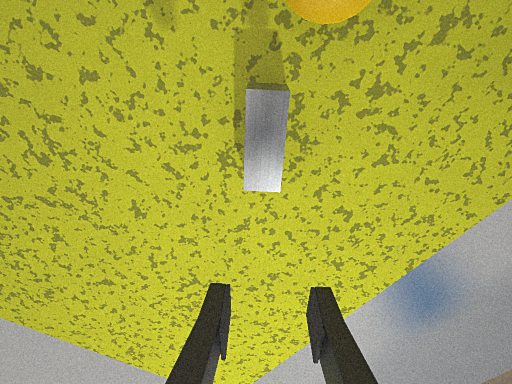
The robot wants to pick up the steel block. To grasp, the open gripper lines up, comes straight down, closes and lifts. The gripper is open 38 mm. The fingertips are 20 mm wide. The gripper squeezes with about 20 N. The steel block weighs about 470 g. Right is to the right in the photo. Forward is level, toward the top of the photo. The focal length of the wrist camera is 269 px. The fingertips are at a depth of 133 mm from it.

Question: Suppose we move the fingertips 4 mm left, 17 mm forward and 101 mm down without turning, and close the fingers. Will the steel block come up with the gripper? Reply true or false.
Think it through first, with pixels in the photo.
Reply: Open fingertips: [238, 176] and [286, 177]
Their height above the table: 16 mm
Way in: clear.
The fingers overlap it by 14 mm from their tips.
Width at the pads: 27 mm
Once gripped, the pads press on it head-on.
Weight: about 470 g
Center of mass: [264, 138], 31 mm horizontally from the middle of where it's gripped
The pads can hold that.
Answer: true
